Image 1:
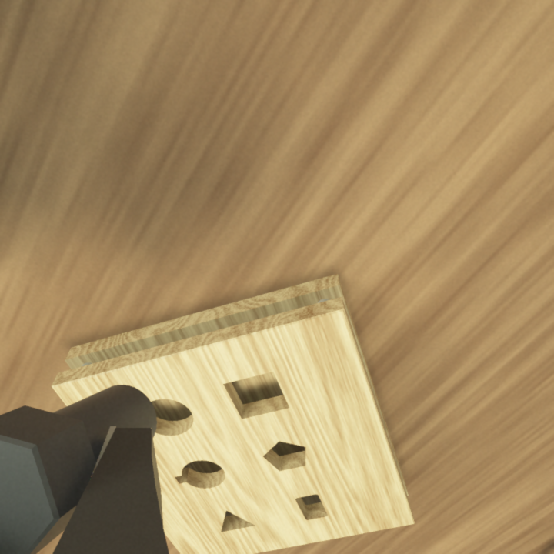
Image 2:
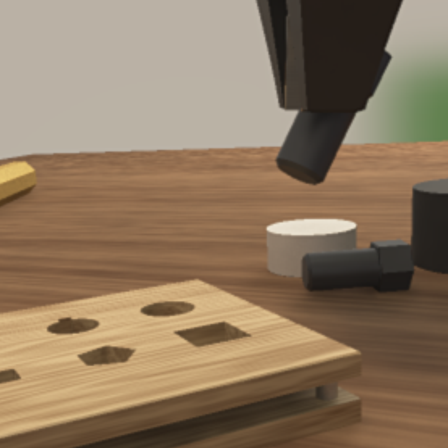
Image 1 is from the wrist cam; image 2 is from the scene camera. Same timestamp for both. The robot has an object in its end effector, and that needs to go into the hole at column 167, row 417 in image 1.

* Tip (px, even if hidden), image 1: (126, 418)
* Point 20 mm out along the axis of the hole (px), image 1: (153, 476)
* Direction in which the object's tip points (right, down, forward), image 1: [0.19, -0.02, 0.98]
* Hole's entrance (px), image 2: (167, 308)
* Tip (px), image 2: (297, 175)
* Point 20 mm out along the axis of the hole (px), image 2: (162, 238)
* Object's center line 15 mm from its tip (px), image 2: (321, 124)
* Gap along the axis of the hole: 34.3 mm
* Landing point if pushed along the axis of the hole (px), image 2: (300, 298)
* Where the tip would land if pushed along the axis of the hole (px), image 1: (159, 316)
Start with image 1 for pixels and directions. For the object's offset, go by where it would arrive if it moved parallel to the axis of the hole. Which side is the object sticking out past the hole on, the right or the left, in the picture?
left
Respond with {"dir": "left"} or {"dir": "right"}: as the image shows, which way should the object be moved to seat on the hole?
{"dir": "right"}
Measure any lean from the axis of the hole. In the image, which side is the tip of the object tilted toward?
Right
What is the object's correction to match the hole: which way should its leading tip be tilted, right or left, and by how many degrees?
Left, 19 degrees
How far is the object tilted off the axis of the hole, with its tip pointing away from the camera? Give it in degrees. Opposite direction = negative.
+27
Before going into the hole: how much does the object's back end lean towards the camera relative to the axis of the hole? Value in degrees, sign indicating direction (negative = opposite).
+27
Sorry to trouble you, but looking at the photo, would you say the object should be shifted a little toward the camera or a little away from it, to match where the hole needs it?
away
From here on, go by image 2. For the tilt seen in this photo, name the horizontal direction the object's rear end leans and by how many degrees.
Right, 28°
